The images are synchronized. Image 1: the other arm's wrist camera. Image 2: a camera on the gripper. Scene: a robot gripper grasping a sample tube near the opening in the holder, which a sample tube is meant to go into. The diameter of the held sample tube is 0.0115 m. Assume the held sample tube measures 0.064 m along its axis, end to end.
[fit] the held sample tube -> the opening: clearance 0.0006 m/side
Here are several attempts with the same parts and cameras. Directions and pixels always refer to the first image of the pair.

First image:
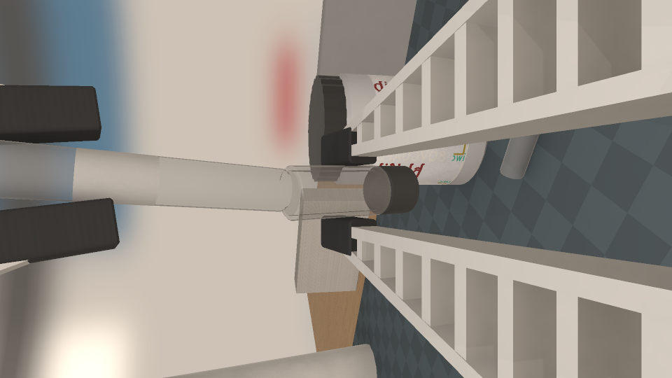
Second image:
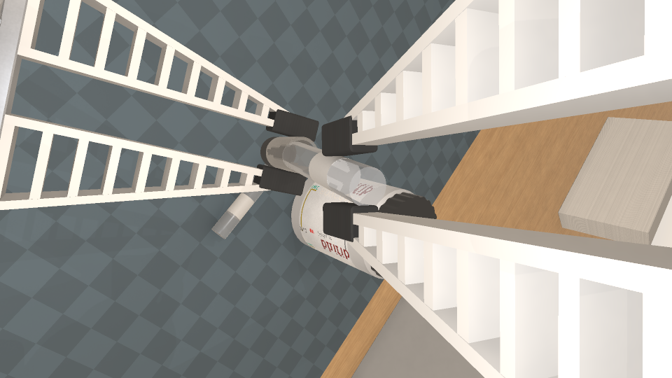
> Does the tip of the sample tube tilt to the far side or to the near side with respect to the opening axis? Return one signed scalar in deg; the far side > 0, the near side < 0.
-1.6
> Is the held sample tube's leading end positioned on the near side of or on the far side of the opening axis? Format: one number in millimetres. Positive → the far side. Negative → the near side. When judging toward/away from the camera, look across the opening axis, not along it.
-4.0
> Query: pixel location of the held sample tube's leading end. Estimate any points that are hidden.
(284, 190)
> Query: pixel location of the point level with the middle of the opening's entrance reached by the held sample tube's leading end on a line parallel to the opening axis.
(295, 190)

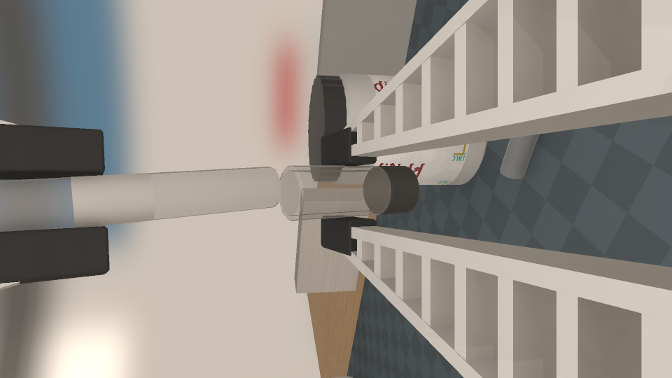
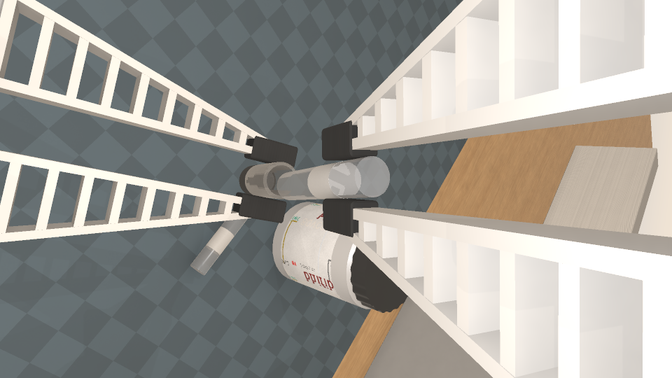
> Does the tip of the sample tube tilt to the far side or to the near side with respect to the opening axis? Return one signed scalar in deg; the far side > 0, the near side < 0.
-0.3
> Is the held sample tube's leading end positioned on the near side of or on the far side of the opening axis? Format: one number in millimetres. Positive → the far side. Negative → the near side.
2.5
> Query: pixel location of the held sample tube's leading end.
(273, 186)
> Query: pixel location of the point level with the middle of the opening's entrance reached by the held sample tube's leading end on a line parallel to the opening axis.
(285, 186)

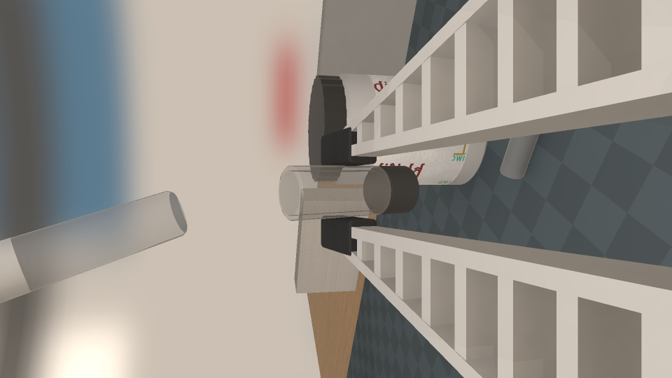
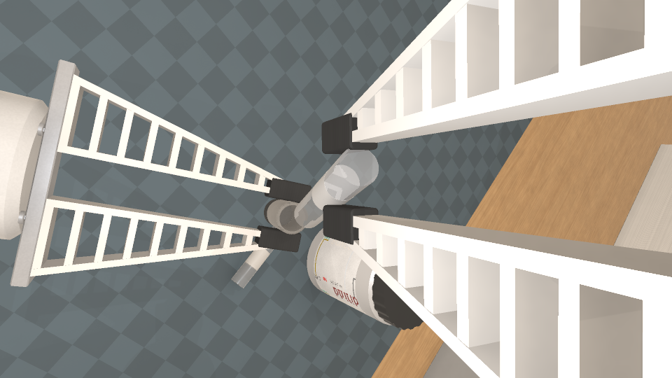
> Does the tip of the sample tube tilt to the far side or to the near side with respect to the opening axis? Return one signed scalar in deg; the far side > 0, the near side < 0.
3.4
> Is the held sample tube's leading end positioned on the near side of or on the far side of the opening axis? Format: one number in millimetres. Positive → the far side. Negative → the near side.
-0.9
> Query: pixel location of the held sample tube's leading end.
(178, 212)
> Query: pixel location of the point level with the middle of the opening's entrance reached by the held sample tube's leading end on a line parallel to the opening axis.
(291, 206)
